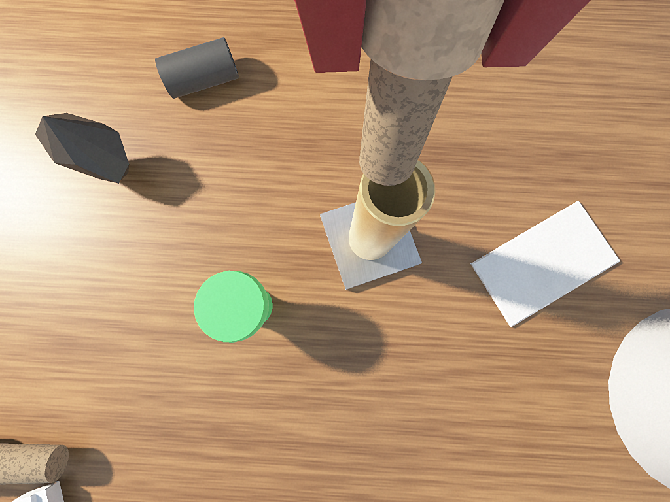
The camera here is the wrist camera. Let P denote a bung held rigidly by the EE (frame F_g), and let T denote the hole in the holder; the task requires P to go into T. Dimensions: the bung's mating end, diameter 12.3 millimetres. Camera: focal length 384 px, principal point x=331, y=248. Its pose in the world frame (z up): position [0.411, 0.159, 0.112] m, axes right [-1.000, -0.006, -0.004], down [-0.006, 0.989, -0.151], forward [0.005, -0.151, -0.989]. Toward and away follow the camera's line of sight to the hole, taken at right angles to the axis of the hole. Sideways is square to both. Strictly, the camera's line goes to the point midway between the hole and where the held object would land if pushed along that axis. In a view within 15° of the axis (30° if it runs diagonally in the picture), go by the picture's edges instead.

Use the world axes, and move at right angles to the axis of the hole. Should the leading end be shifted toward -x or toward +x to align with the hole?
-x
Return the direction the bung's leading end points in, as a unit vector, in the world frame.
[0.03, 0.27, -0.96]
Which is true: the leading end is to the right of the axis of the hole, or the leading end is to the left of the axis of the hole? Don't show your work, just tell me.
Left
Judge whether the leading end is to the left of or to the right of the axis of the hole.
Left
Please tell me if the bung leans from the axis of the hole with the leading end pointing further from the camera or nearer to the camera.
Nearer
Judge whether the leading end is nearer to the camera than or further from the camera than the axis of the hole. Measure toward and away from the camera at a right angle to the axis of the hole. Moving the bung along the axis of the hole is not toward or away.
Further
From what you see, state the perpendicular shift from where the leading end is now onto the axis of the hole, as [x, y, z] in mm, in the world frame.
[-3.3, 3.3, 0.0]
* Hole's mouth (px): x=397, y=188
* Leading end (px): x=386, y=162
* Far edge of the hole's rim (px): x=409, y=162
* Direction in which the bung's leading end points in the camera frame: [-0.03, 0.41, 0.91]
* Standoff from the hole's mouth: 7 mm
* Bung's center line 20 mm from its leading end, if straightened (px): x=405, y=113
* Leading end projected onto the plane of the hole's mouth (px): x=382, y=173
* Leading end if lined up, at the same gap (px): x=403, y=178
